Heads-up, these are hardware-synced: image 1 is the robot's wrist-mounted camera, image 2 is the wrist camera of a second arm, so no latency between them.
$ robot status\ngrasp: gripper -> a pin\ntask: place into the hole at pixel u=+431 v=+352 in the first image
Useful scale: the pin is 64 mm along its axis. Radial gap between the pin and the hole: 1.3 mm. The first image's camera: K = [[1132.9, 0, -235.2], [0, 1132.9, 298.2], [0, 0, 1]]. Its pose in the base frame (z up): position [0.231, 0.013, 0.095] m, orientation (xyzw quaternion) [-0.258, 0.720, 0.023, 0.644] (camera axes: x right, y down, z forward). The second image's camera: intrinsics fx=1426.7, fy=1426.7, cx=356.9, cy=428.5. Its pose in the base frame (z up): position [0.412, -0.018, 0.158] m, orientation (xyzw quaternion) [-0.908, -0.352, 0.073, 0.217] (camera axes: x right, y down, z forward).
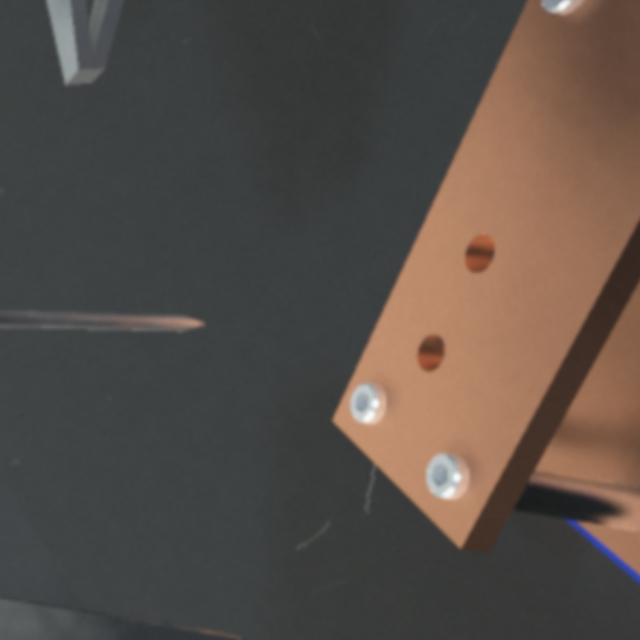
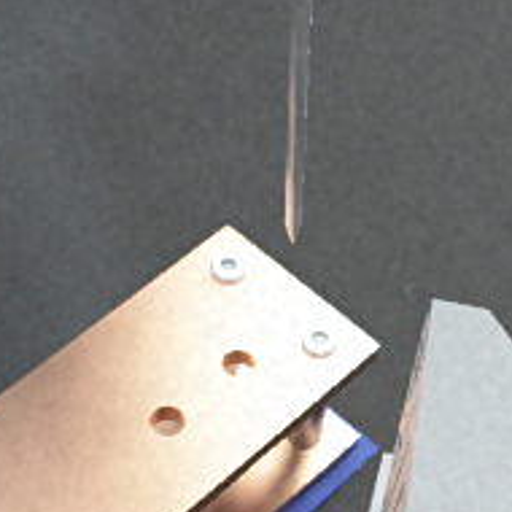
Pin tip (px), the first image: [204, 323]
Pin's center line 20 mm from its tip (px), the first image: [45, 319]
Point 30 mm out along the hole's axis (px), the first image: [185, 307]
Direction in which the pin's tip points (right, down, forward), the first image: [0.98, 0.03, 0.22]
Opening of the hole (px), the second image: [238, 363]
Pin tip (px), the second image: [292, 241]
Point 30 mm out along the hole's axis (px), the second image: [251, 205]
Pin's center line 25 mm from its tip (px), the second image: [299, 47]
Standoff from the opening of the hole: 0.025 m
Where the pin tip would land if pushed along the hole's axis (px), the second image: [277, 368]
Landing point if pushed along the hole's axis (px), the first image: [400, 359]
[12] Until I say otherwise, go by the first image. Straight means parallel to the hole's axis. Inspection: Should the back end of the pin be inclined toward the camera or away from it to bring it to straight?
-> The back end should be inclined 6° away from the camera.
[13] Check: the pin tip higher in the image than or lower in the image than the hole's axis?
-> Lower
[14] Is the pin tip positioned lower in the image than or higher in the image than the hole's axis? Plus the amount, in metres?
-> Lower, 0.001 m
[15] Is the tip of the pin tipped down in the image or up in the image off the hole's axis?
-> Up
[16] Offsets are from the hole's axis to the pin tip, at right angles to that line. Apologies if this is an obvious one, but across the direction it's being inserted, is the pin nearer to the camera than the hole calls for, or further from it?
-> further
